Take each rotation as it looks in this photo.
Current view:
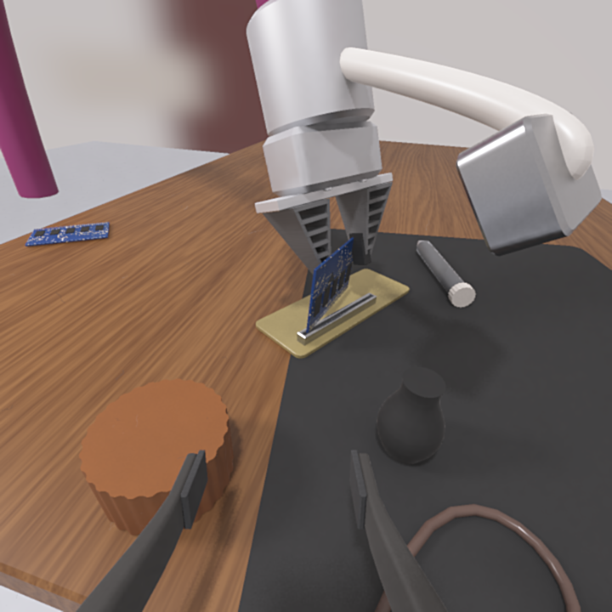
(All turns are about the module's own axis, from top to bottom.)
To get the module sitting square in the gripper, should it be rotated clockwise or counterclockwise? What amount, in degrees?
Clockwise, 19.3 degrees
